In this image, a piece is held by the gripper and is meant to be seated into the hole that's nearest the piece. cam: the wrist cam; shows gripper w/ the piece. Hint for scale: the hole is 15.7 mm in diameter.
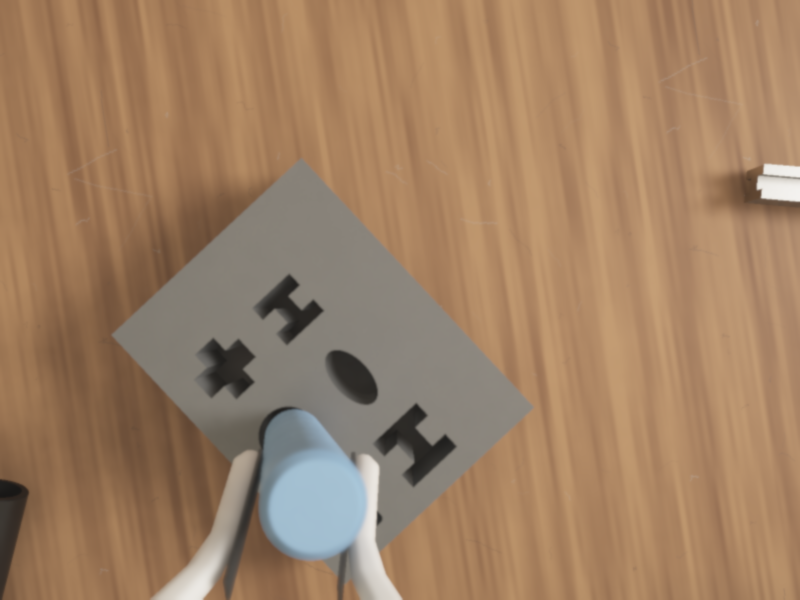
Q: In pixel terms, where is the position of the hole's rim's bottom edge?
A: (288, 466)
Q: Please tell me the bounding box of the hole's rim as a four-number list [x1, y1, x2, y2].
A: [258, 406, 318, 466]
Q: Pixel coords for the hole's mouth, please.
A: (288, 436)
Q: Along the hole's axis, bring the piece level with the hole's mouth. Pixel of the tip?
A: (294, 437)
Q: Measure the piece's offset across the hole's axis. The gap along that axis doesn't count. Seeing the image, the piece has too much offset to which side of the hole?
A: The right
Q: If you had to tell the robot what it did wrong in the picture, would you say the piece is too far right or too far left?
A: I'd say it's too far right.
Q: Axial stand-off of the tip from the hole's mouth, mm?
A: Can't tell exactly from nearly end-on: roughly 0 to 14 mm. A side view would settle it.
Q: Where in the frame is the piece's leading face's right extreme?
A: (317, 437)
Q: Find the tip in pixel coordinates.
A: (294, 438)
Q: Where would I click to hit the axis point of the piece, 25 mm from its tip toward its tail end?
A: (297, 450)
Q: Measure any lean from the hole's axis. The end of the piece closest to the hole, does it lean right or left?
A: It leans left.
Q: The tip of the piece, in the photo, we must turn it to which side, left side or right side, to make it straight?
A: right
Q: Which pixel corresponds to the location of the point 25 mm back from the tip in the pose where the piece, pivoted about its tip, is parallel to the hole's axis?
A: (277, 460)
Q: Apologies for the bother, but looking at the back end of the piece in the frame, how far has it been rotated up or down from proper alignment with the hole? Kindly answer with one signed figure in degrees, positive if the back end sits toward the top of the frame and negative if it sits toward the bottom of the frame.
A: +5.1°
